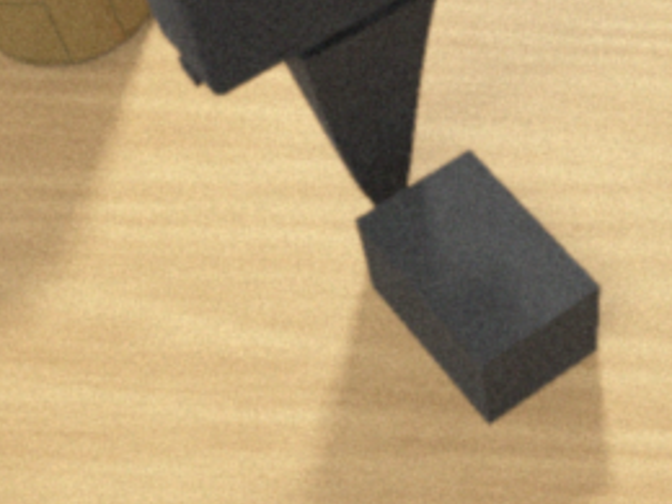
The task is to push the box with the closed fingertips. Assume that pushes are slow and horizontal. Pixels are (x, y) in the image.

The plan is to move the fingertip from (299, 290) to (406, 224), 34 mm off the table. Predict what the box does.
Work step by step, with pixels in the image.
In the image, it goes mostly right.
The center of mass is at (479, 286). Projected to the push's height, it's at (477, 267).
The push's line passes above the center of mass.
Pushing right, above the center of mass, turns it clockwise.
Answer: It slides, and turns clockwise by about 25° (seen from above).
